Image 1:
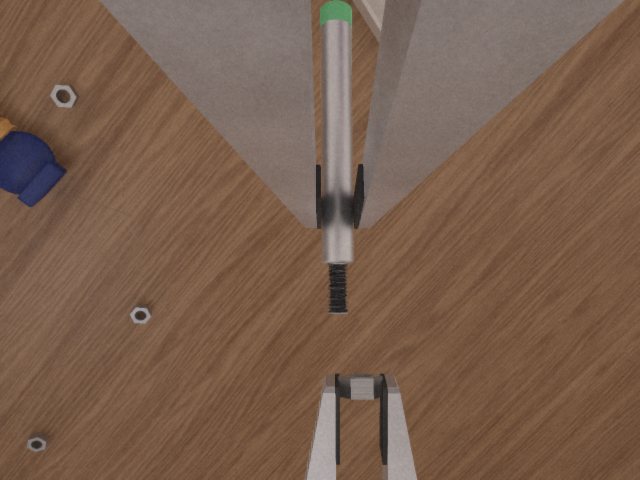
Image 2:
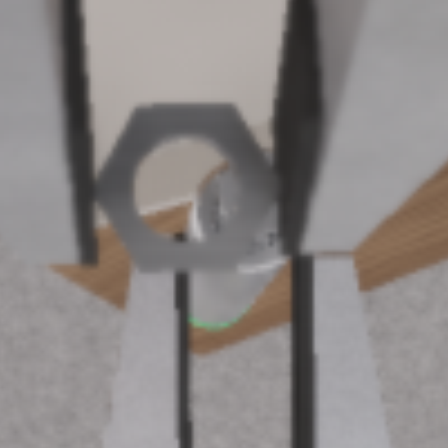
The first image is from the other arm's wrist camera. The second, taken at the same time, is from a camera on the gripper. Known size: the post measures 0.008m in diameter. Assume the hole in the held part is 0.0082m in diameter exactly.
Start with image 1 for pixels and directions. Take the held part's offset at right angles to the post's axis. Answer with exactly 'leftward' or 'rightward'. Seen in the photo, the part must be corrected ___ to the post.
leftward
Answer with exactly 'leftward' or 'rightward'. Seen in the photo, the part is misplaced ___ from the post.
rightward
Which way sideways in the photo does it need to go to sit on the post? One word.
left
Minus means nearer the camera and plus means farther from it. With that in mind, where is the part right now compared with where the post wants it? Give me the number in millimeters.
-2 mm
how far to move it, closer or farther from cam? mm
farther, 2 mm
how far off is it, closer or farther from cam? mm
closer, 2 mm
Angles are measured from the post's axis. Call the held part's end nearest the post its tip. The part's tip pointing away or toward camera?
away
